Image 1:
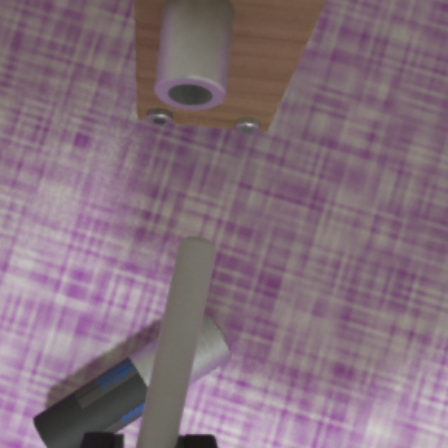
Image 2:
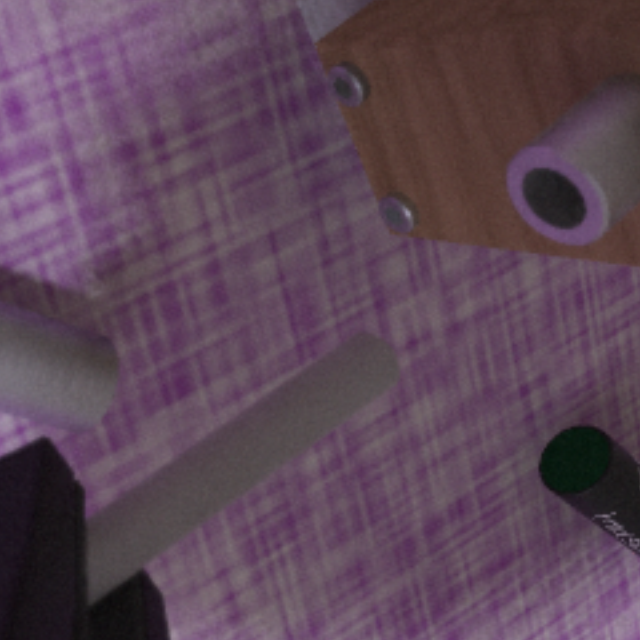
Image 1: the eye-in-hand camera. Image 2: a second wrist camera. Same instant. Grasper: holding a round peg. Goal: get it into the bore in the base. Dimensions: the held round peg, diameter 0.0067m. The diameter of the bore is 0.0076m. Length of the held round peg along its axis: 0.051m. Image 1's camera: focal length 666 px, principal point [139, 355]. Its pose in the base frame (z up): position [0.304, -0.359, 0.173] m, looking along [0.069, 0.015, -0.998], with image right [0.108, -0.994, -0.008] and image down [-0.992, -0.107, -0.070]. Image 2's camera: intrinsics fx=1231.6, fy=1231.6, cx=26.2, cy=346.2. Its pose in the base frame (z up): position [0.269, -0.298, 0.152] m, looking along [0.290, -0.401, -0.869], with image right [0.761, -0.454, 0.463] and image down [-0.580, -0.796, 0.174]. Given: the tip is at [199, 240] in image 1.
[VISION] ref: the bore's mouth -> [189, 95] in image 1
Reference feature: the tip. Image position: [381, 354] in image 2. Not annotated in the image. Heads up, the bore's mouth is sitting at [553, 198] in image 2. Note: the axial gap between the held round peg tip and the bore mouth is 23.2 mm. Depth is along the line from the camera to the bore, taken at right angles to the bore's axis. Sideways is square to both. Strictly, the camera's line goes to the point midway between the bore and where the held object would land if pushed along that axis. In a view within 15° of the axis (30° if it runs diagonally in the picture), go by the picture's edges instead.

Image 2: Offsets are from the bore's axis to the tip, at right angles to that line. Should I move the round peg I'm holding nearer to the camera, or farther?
I should move it nearer.

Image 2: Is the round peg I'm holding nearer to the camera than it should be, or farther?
It's farther than it should be.

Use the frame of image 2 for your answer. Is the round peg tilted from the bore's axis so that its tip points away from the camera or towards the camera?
away

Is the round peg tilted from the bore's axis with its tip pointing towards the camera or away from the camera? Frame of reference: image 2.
away

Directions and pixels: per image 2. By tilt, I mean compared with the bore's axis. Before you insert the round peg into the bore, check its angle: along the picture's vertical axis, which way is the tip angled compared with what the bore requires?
Down

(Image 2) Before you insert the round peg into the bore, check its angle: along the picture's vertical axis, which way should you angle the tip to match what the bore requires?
Up

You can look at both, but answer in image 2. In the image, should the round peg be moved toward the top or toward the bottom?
Top

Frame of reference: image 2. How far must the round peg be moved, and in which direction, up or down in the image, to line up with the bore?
0.7 mm up
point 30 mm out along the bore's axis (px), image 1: [171, 270]
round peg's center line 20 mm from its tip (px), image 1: [175, 353]
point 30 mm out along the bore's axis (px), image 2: [354, 369]
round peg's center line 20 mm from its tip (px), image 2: [235, 457]
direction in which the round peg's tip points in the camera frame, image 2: [0.80, -0.50, 0.33]
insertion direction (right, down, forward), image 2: [0.76, -0.58, 0.29]
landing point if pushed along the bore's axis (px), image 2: [527, 229]
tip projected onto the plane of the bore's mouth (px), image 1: [212, 110]
